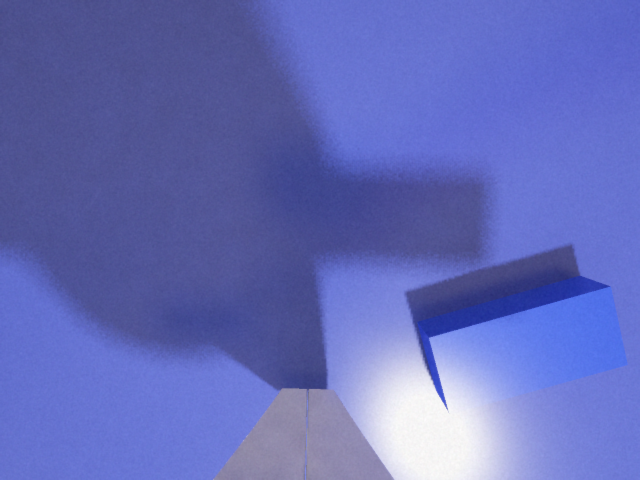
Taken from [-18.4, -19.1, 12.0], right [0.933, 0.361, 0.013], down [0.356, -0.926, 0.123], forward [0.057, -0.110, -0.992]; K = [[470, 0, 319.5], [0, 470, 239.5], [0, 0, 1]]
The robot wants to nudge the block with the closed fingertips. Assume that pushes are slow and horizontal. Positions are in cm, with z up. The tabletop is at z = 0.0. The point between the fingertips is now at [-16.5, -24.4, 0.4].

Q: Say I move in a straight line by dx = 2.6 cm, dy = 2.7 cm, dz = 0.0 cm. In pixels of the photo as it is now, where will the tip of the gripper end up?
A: [441, 336]

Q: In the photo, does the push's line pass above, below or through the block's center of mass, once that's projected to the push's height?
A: Above it

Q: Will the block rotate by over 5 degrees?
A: Yes.

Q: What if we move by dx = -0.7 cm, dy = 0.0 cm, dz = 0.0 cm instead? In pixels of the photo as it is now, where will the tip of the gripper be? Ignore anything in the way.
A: [283, 388]
